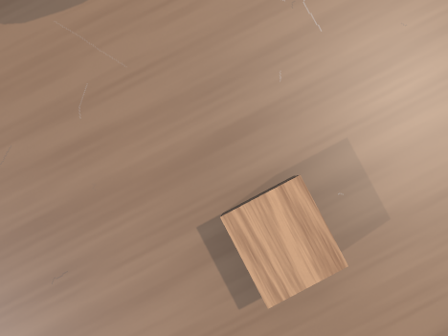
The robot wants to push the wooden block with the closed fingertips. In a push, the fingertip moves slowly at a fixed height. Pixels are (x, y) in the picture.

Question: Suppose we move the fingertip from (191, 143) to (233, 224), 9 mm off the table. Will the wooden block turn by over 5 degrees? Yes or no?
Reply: Yes
